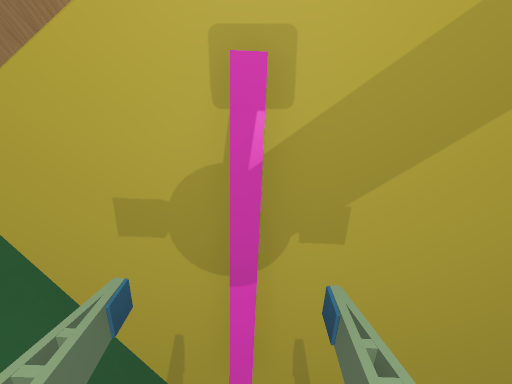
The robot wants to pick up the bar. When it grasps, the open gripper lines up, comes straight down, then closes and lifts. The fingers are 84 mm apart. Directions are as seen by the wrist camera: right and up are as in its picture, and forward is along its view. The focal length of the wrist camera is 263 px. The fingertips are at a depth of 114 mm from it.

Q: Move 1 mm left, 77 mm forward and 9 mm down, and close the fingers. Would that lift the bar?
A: No.

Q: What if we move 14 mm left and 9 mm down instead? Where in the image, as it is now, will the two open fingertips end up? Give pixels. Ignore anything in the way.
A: [98, 312] and [291, 319]

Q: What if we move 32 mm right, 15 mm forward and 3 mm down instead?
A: [210, 286] and [379, 293]

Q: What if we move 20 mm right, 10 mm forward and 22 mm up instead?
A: [184, 237] and [361, 243]

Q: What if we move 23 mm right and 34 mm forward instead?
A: [199, 269] and [348, 275]
